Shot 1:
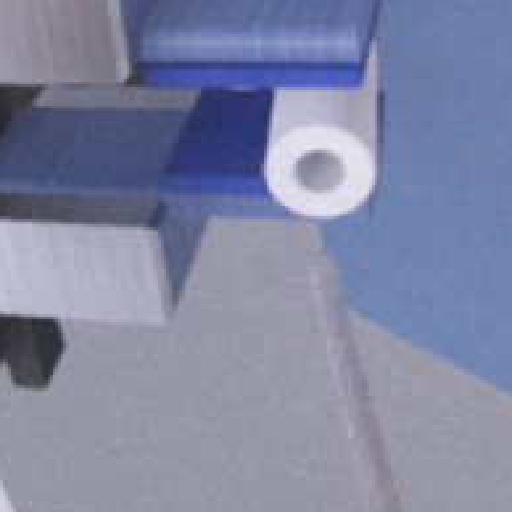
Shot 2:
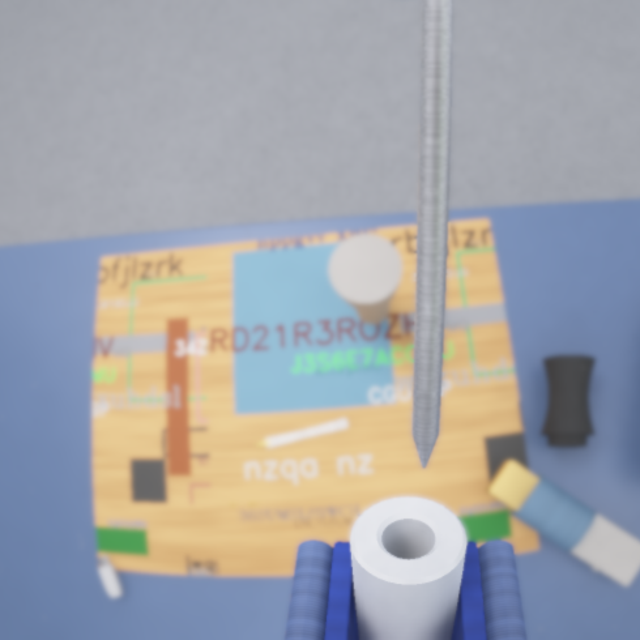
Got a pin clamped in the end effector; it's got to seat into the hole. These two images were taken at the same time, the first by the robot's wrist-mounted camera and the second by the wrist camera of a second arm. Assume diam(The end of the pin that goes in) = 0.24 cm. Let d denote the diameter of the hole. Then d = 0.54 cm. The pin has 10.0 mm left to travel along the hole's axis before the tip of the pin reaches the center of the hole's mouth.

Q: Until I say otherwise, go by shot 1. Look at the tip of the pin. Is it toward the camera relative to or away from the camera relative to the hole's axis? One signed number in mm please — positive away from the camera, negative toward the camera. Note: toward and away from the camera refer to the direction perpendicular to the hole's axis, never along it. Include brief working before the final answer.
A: Shot 1: tip at (317,241), hole at (320,174)
Shot 2: tip at (424,467), hole at (408,535)
Let g be the gap along the axis, d the offset away from shot 1's camera, and s the offset to the right in shot 1
s ≈ 0.1 mm
In shot 1 it looks 6.6 mm out along the axis: 0.56 g + 0.83 d = 6.6
In shot 2 it looks 1.2 mm across the axis (right is positive): 0.99 d + 0.1 s = 1.2
Solving: g = 10.0 mm, d = 1.2 mm
Answer: +1.2
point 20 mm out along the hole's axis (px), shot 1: (312,299)
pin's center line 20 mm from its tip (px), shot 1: (351,383)
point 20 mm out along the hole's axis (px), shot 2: (413,376)
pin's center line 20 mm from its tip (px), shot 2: (432,245)
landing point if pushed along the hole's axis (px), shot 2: (420,535)
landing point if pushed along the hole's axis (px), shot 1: (320,183)
